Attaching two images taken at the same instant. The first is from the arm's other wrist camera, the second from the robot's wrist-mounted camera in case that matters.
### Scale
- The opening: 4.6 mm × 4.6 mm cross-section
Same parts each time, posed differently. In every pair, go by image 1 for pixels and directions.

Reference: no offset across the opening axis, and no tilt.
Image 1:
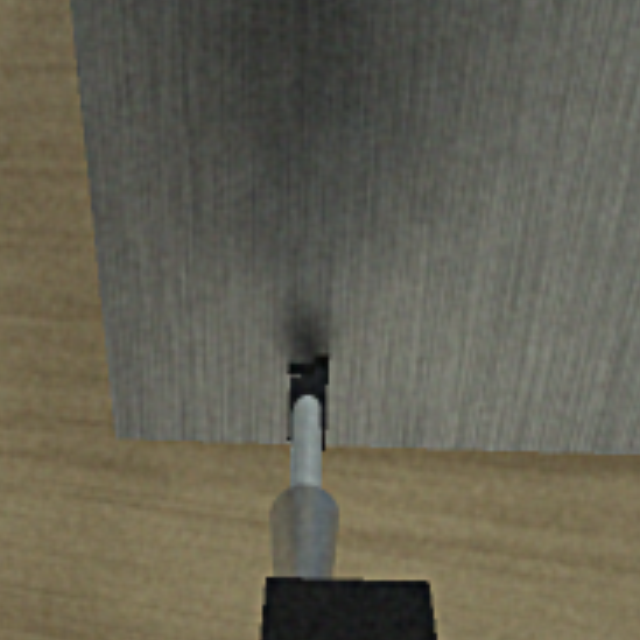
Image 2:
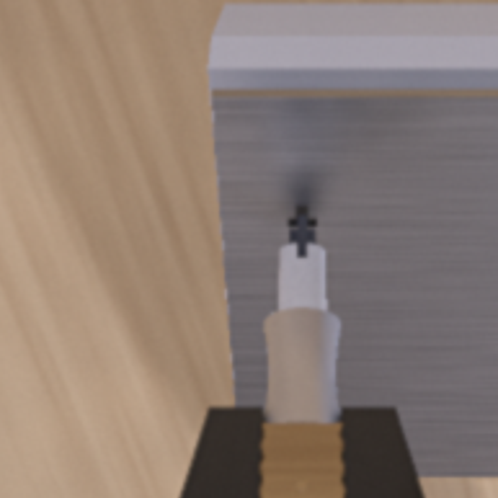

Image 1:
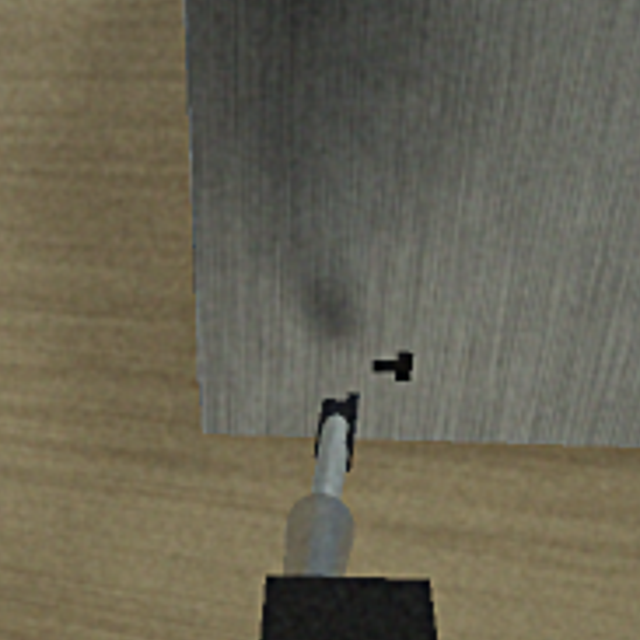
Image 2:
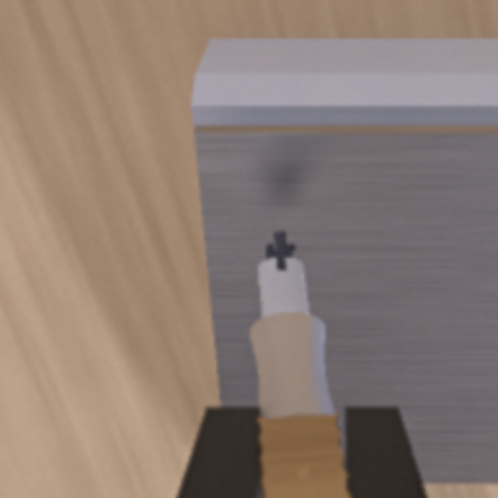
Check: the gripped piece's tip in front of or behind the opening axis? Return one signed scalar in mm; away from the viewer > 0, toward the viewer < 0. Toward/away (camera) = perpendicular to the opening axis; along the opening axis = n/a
0
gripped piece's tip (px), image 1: (340, 404)
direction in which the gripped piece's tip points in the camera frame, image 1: [0.10, -0.63, 0.77]
